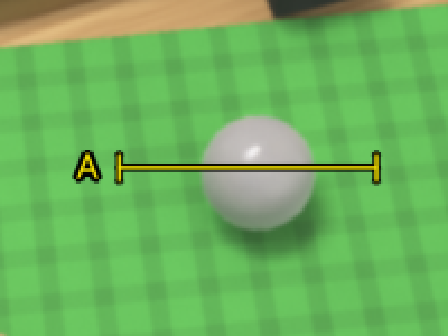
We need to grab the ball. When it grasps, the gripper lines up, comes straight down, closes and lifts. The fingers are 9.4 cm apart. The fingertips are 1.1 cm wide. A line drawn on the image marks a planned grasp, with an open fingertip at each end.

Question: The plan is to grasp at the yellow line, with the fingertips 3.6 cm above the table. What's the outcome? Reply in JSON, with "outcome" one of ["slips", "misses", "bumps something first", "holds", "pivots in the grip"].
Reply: {"outcome": "slips"}
